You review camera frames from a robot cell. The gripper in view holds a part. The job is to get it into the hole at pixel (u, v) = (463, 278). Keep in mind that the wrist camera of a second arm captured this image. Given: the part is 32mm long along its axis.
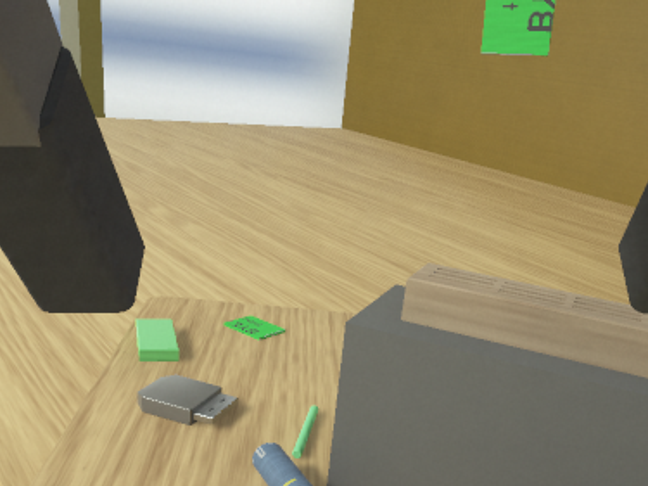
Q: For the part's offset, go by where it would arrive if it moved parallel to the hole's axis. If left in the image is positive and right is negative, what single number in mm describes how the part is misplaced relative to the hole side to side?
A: -3.2 mm
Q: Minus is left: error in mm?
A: 3.2 mm
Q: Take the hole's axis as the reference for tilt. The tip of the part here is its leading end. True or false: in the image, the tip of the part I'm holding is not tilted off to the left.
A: True
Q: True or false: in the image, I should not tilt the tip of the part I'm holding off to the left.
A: False
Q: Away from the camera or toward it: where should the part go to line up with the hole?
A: Toward it
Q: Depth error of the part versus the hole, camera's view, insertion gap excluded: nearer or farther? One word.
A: farther
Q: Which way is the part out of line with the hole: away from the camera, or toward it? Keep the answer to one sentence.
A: It is out of line away from the camera.
